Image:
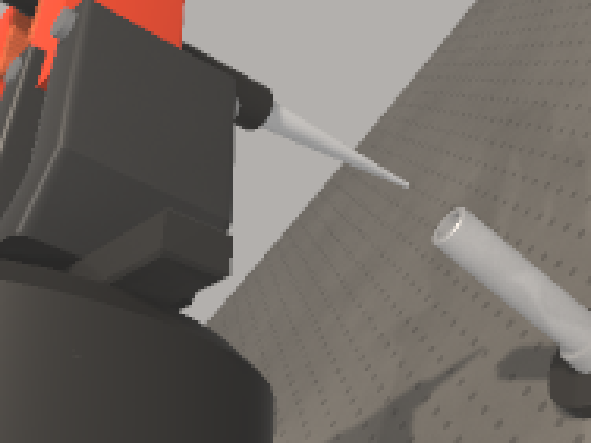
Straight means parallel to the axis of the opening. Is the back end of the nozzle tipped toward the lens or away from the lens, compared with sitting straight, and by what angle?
Toward the lens, 26°
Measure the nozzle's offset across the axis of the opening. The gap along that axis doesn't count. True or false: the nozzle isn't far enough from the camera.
False
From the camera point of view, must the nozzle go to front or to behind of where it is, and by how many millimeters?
To front, 11 mm
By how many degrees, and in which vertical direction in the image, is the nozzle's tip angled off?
10° up
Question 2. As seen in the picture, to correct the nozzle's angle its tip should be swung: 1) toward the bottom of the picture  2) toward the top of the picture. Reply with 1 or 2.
1
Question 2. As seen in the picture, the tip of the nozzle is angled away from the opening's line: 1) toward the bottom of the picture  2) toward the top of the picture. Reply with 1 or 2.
2
